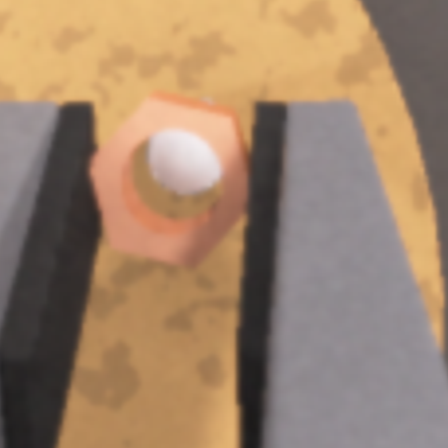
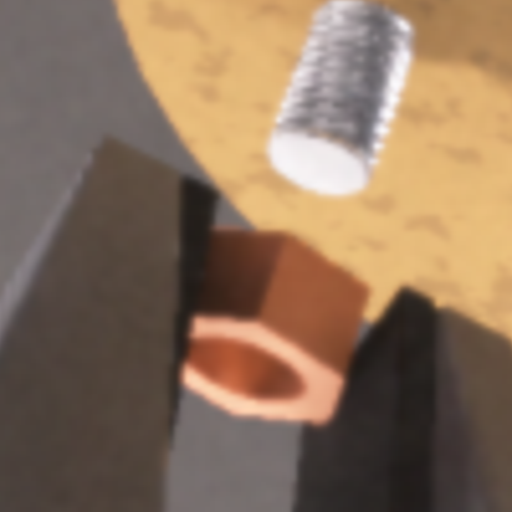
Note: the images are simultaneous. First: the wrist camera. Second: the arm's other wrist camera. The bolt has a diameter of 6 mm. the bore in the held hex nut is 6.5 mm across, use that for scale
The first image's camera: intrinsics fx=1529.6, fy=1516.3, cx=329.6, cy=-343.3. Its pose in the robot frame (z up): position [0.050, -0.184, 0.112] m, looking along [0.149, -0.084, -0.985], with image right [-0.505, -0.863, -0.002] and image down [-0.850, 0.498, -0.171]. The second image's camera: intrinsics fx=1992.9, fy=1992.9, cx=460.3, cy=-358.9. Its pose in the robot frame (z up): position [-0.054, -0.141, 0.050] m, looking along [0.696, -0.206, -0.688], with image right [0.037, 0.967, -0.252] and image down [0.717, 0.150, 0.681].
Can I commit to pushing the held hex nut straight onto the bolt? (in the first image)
Yes. It's lined up and straight, so guide it straight on.
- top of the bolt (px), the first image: [187, 153]
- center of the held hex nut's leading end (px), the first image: [179, 169]
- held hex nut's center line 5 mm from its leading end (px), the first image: [171, 182]
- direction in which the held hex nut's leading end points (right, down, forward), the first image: [0.00, 0.17, 0.99]
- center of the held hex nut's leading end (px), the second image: [276, 277]
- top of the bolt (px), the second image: [318, 165]
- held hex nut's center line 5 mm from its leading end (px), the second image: [244, 367]
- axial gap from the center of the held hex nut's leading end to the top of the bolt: 0.68 cm
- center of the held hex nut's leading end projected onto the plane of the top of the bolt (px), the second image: [316, 164]
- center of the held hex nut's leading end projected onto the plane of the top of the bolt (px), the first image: [188, 154]
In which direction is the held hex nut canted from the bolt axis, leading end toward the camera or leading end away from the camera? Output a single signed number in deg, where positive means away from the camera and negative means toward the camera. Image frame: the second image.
0.0
